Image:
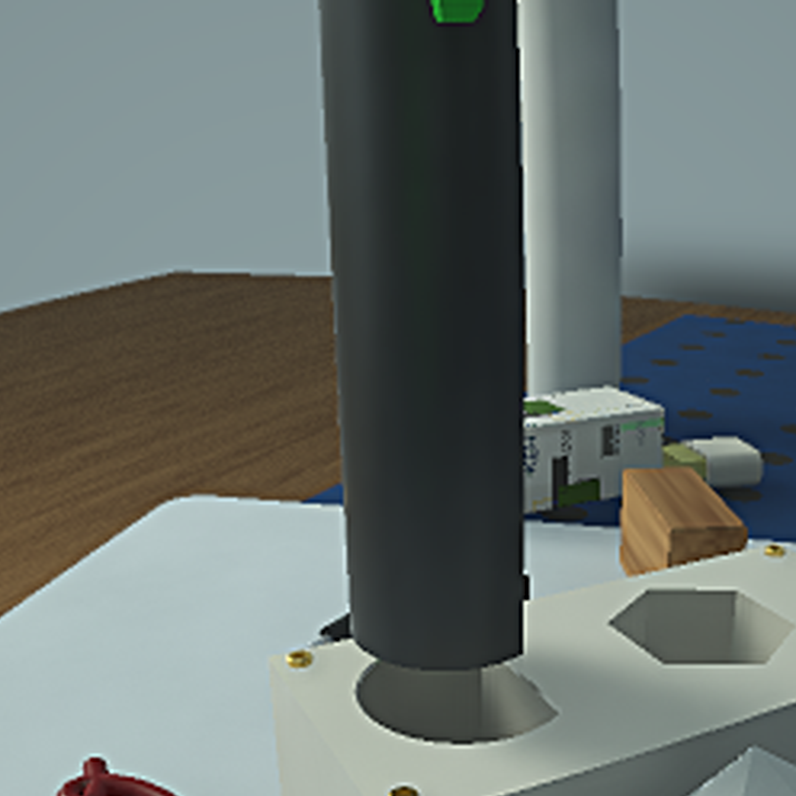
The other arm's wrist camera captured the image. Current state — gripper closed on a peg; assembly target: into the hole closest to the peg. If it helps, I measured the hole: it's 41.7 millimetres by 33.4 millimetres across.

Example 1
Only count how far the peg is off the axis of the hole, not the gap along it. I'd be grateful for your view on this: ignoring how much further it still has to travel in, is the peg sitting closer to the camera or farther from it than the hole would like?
farther
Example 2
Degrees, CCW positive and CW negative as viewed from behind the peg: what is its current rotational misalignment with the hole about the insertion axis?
-13°
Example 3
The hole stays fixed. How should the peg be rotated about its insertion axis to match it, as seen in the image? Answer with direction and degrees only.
counterclockwise 13 degrees
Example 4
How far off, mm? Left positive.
2.9 mm
